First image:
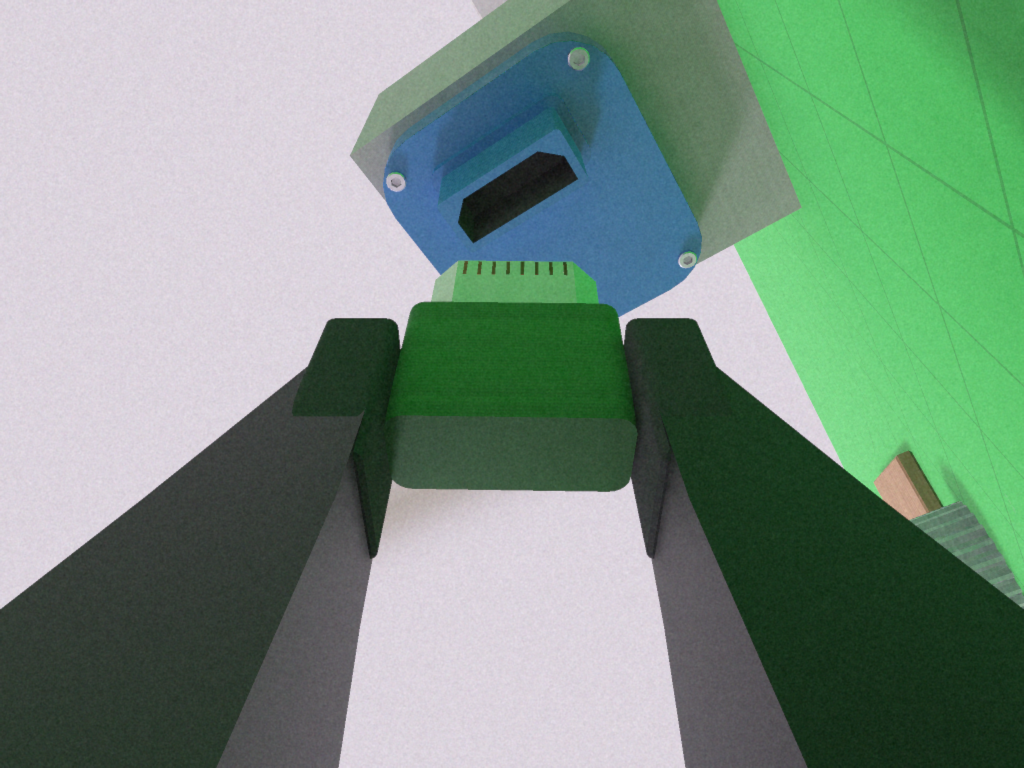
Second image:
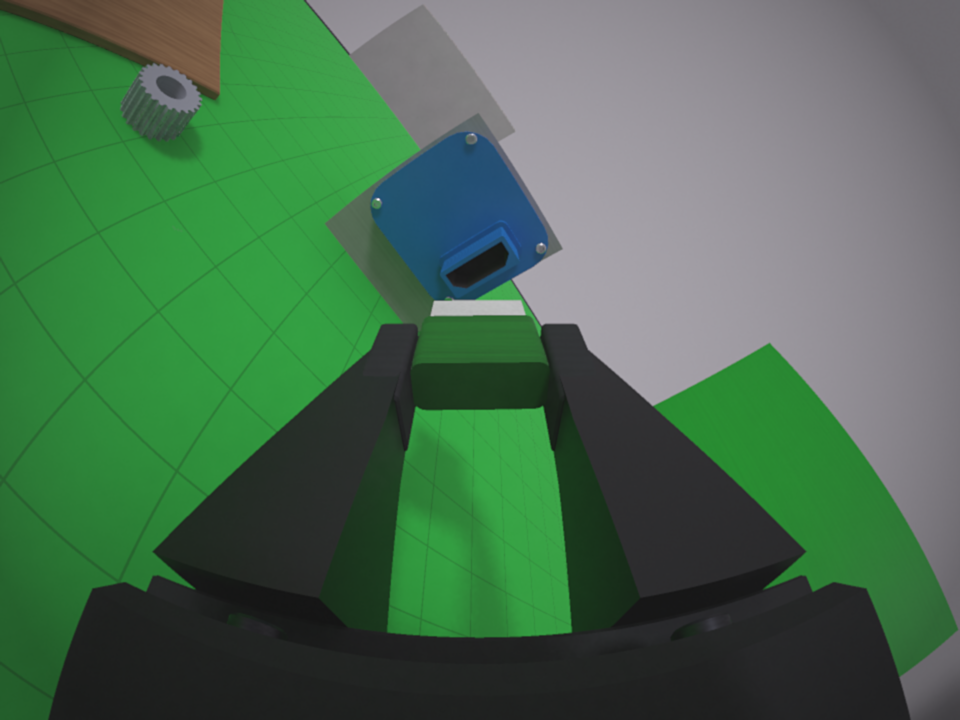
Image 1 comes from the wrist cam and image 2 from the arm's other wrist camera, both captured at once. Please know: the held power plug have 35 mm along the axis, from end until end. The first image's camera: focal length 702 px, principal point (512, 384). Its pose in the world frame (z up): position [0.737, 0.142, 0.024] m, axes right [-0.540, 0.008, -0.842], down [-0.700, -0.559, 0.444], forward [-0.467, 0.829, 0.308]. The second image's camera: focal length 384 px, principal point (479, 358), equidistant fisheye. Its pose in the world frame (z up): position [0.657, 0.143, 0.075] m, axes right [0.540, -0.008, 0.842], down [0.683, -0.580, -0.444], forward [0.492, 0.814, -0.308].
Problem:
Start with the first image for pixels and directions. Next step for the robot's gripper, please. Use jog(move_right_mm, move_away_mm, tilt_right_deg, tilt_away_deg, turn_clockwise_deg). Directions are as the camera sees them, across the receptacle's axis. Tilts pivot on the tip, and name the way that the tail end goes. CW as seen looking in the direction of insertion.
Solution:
jog(0.4, 0.8, 3, -2, -33)
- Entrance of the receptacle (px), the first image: (512, 194)
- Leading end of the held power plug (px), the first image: (515, 284)
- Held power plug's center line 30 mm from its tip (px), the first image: (511, 425)
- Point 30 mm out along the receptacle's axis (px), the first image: (517, 270)
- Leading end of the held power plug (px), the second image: (477, 313)
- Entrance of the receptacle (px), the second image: (479, 267)
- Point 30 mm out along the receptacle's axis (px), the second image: (476, 302)
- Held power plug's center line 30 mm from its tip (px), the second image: (479, 374)
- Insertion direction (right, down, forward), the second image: [0.02, -0.54, 0.84]
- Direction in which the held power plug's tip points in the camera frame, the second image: [-0.02, -0.50, 0.86]
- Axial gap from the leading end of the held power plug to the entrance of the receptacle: 36 mm
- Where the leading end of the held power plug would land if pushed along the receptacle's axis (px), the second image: (480, 269)
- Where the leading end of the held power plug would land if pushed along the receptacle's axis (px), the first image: (509, 190)
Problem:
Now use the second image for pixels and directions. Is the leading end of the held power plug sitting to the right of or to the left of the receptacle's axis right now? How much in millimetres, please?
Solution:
0 mm
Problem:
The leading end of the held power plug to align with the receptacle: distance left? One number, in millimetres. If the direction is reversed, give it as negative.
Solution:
0
